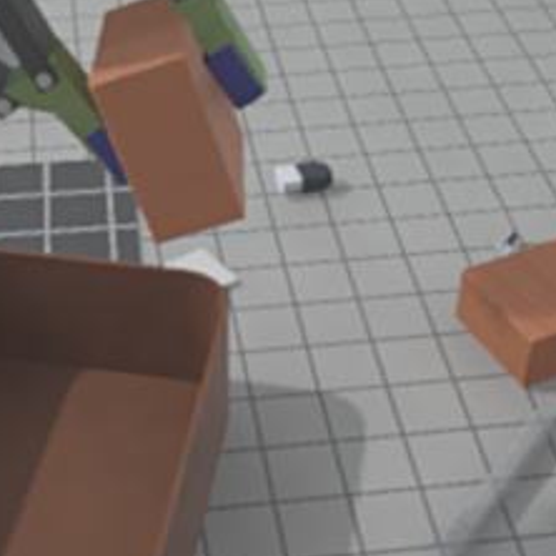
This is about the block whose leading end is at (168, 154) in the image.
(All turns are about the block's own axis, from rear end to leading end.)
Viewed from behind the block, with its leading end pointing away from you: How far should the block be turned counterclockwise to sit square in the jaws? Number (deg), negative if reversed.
-16

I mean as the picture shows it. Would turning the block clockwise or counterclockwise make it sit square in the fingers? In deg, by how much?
Counterclockwise, 16 degrees

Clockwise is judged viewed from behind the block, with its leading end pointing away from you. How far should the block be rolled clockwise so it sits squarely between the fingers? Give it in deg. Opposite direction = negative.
16

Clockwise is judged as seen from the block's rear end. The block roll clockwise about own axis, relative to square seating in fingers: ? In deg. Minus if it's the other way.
-16
